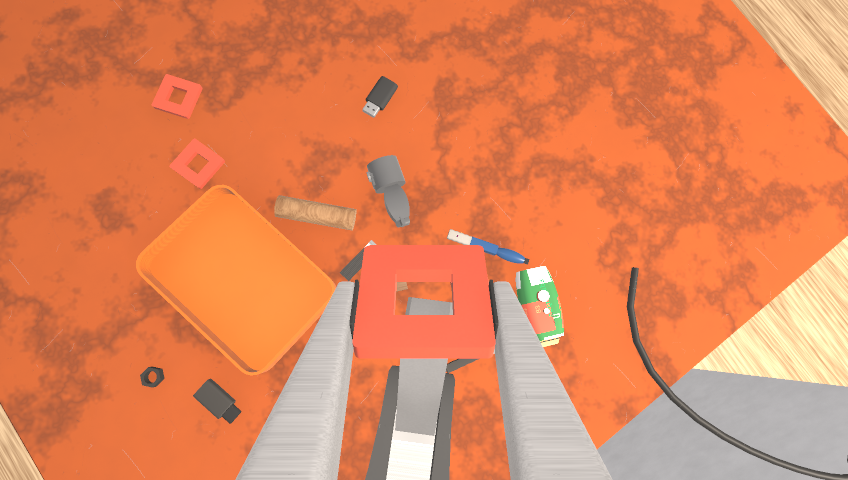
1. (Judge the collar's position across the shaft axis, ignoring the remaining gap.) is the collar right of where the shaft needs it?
no

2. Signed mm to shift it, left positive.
-2.0 mm

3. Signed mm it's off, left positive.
2.0 mm

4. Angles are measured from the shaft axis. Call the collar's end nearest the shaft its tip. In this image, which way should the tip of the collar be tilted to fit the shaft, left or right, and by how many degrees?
Left, 4 degrees

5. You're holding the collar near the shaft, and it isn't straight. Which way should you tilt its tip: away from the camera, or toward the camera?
toward

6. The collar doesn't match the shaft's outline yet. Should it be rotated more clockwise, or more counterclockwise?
It should be rotated more clockwise.
